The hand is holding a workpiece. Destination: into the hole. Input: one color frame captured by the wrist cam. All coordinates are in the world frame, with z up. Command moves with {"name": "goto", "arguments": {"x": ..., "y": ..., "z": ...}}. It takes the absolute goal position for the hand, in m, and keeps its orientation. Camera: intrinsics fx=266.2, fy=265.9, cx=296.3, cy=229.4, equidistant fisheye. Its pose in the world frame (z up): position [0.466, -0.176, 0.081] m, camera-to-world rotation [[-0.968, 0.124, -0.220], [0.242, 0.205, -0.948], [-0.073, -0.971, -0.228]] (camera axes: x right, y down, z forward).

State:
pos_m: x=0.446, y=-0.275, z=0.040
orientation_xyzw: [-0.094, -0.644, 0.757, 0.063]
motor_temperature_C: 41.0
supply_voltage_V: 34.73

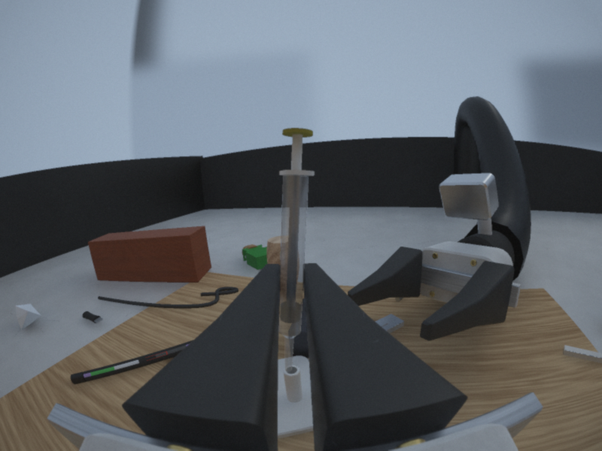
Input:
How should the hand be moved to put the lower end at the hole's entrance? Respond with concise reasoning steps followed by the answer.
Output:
Now at x=0.446, y=-0.275, z=0.040
Move by x=-0.003, y=-0.011, z=-0.011
x: 0.446 - 0.003 = 0.443
y: -0.275 - 0.011 = -0.286
z: 0.040 - 0.011 = 0.029
Answer: {"name": "goto", "arguments": {"x": 0.443, "y": -0.286, "z": 0.029}}
